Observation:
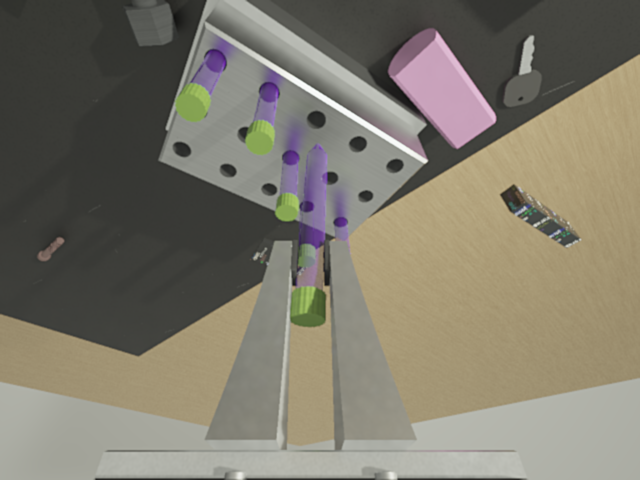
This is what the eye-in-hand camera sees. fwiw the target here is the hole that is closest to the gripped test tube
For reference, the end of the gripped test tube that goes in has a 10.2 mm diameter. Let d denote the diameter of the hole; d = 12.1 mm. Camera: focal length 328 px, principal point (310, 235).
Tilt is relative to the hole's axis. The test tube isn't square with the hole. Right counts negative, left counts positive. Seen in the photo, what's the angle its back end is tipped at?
3°

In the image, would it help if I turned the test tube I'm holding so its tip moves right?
No

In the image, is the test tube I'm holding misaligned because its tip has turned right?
Yes

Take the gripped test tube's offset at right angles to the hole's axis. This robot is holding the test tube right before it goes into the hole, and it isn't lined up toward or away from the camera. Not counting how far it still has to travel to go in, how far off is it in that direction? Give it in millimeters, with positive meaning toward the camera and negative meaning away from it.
+4 mm

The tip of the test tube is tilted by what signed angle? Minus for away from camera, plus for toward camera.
+6°

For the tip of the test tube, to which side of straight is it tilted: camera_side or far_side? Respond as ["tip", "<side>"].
["tip", "camera_side"]

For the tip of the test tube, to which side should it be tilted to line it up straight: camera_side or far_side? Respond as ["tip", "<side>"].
["tip", "far_side"]
